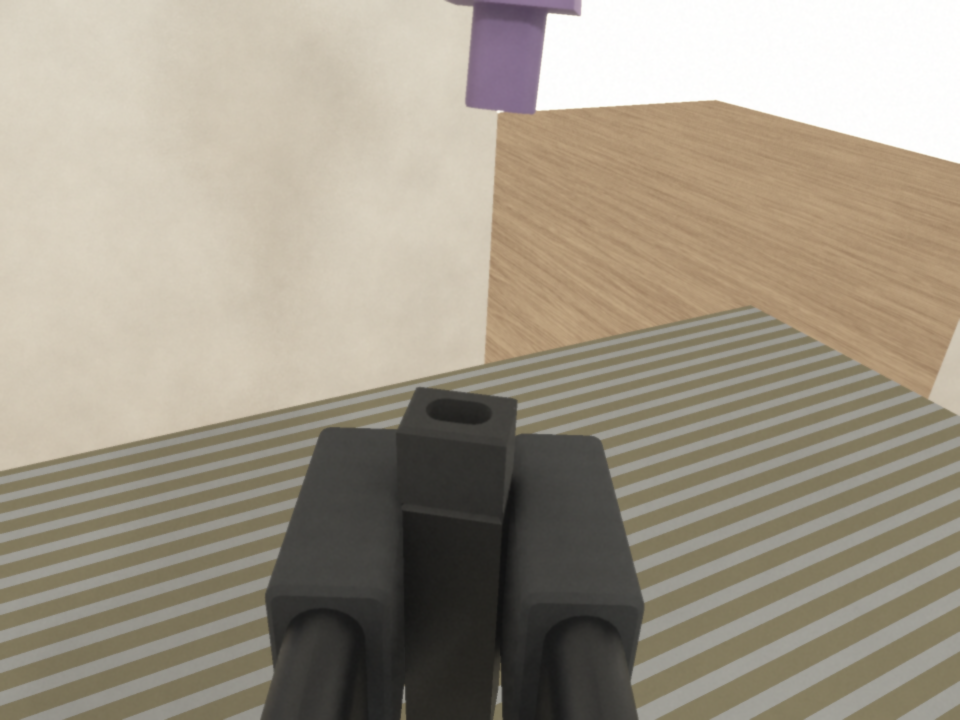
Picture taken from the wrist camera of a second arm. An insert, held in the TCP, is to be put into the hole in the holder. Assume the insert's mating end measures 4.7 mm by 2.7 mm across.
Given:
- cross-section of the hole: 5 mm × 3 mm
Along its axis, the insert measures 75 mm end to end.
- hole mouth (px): x=459, y=411
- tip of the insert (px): x=500, y=110
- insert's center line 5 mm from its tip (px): x=508, y=26
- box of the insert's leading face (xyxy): [464, 106, 535, 114]
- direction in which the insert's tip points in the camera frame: [-0.10, 0.93, 0.37]
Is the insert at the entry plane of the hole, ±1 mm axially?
no
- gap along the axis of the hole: 21.1 mm
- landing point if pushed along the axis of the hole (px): x=488, y=383
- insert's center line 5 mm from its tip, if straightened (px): x=503, y=26
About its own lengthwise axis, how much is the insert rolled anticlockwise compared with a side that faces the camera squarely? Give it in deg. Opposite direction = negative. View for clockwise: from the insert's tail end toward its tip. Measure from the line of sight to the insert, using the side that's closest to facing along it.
-10
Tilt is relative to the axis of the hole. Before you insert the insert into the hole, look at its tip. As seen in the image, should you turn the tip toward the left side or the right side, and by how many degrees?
The right side, 4 degrees
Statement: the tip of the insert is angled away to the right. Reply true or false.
false
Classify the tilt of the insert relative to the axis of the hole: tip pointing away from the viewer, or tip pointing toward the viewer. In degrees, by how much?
toward, 10°
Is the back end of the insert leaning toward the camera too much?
No
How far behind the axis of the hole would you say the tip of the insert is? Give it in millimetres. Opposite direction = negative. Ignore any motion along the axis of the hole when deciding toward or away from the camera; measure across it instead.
3.9
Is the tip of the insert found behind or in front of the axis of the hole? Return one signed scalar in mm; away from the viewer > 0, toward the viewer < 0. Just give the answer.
3.9
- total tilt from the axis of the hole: 10°
